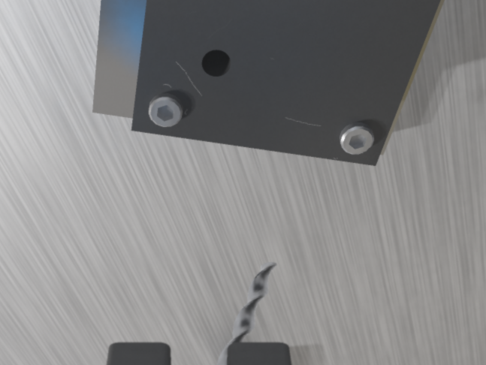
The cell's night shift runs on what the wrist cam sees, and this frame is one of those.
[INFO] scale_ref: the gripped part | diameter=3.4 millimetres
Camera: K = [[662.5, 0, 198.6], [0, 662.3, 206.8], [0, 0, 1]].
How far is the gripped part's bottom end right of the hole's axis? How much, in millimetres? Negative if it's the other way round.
6.1
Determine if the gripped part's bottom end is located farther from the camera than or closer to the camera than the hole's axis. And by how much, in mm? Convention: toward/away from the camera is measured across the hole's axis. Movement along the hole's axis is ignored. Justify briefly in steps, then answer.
Leading end at [268, 265], hole at [216, 63]
Gap along the axis ≈ 11.7 mm
Pushed straight in, it lands at [264, 225]
Its miss has a component of 164.7 px farther from the camera
Scale that way ≈ 4.66 px/mm
Offset = 164.7 / 4.66 = 35.3 mm
Answer: Farther, 35.3 mm
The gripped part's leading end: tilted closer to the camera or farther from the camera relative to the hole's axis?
Farther
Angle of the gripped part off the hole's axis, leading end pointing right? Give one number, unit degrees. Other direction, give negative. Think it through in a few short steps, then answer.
Leading end at [268, 265]
10 mm back along its center line: [253, 302]
If it were straight, that would be at [273, 305]
The difference has a component of 19.5 px left
At about 5.86 px/mm, that's 19.5 / 5.86 = 3.3 mm
Its tail end leans asin(3.3 / 10) = 19° that way, so its leading end points right
Answer: 19
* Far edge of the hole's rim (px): [217, 76]
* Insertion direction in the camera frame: [0.01, -0.61, 0.80]
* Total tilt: 20°
